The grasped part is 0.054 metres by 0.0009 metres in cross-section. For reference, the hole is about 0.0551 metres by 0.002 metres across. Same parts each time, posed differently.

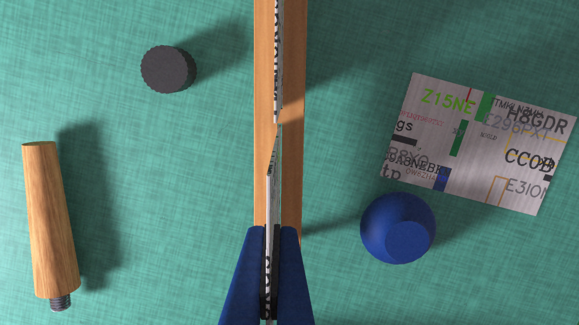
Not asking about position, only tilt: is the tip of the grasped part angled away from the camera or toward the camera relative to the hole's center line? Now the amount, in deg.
0°
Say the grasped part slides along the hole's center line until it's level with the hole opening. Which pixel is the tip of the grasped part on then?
(278, 186)
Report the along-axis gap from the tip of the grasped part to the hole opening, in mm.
0.2 mm

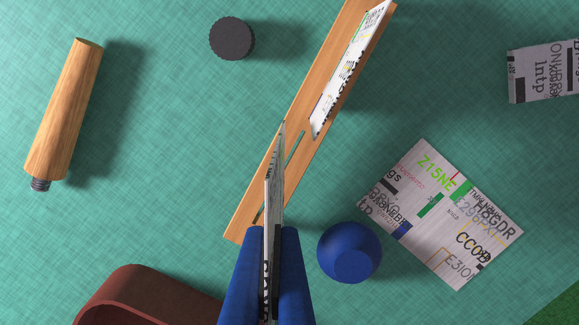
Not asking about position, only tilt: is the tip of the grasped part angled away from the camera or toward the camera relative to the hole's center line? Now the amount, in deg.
0°
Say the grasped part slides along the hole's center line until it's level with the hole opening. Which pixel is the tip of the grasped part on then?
(285, 166)
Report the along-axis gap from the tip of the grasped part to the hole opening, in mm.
25.4 mm
